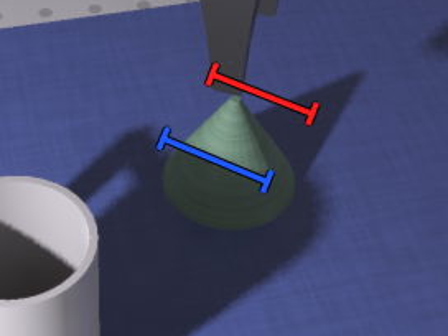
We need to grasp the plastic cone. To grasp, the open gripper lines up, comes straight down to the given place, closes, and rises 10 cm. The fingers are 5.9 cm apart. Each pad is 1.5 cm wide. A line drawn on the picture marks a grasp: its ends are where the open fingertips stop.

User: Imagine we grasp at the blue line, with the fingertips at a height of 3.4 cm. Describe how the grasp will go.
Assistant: A finger catches its edge, and pushes it aside.
